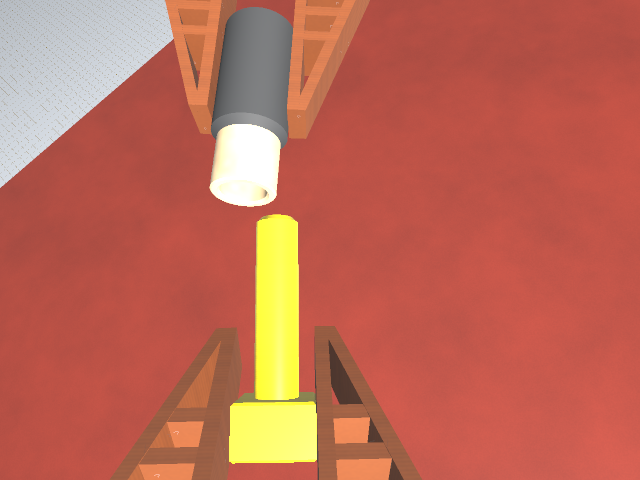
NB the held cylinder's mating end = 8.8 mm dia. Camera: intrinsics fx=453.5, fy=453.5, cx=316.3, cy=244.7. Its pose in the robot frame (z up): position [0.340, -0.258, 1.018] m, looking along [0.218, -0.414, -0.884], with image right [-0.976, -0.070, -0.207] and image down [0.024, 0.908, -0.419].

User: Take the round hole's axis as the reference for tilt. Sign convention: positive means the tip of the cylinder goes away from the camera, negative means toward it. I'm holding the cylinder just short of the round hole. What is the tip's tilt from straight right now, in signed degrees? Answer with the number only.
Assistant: -7
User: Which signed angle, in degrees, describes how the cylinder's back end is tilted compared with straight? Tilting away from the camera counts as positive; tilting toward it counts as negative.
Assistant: +7°
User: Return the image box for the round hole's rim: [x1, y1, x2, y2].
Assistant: [219, 182, 266, 203]
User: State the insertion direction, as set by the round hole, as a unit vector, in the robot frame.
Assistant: [0.00, -0.99, 0.10]
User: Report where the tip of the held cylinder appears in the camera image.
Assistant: [277, 218]
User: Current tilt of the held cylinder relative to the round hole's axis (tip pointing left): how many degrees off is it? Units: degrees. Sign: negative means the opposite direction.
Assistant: +5
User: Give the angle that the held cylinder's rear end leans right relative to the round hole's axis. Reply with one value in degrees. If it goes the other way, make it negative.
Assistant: +5
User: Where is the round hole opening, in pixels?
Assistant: [243, 193]
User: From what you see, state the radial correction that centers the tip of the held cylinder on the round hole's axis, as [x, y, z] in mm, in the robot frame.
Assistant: [8.0, 0.1, 0.9]
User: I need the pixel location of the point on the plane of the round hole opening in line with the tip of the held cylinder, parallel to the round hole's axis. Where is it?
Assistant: [279, 193]
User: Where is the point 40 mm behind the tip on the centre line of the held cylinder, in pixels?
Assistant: [276, 416]
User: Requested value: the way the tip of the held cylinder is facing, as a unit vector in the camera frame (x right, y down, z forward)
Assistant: [-0.01, -0.98, 0.19]
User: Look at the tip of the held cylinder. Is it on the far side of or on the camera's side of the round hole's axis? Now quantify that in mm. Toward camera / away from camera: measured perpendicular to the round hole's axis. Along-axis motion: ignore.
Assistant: camera's side, 2.1 mm
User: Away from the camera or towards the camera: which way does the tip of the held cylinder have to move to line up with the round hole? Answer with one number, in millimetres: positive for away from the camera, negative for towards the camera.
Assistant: +2.1
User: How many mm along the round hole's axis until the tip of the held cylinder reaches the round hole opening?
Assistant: 5.9 mm
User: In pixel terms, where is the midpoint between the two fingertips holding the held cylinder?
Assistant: [277, 347]
